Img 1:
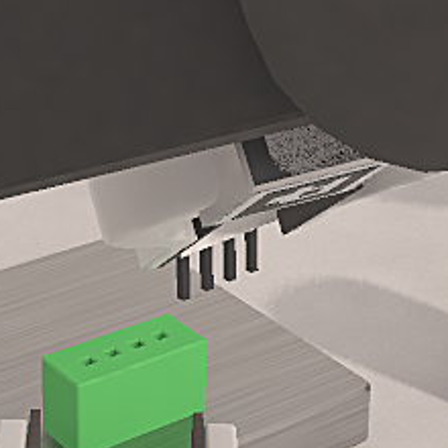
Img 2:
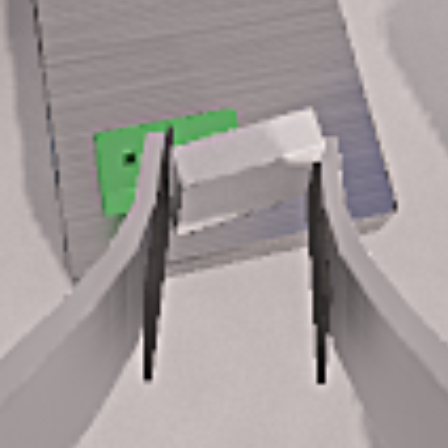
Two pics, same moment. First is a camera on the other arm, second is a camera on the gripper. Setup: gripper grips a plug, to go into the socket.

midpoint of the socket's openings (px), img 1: [124, 347]
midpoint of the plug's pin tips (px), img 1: [218, 284]
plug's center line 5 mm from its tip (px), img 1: [217, 255]
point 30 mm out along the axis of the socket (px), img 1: [124, 190]
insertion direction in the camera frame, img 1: [-0.01, 0.94, 0.33]
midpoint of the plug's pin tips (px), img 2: [231, 215]
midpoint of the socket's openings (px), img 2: [170, 149]
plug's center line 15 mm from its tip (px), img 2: [239, 183]
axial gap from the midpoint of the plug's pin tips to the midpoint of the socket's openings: 19 mm
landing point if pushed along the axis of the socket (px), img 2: [222, 242]
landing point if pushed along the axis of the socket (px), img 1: [216, 383]

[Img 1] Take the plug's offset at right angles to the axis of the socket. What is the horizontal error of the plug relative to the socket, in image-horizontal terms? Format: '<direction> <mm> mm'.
right 16 mm

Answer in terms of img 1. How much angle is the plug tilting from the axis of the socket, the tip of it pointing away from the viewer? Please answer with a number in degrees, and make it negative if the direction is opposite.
-3

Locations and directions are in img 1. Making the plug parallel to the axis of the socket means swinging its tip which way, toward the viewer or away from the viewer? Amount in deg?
away, 3 degrees

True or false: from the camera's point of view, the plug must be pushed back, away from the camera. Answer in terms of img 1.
True

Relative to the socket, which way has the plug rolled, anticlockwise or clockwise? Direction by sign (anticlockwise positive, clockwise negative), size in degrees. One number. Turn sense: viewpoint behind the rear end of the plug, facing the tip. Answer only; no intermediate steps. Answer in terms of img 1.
6

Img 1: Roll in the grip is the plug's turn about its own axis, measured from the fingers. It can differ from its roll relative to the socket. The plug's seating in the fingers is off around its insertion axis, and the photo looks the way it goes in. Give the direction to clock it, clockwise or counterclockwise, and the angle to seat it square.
clockwise, 20°

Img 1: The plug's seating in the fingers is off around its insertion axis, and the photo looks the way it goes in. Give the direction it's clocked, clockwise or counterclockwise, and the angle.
counterclockwise, 20°

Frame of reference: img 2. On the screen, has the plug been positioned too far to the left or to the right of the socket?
It has been positioned too far to the right.

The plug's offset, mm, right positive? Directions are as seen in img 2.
13 mm
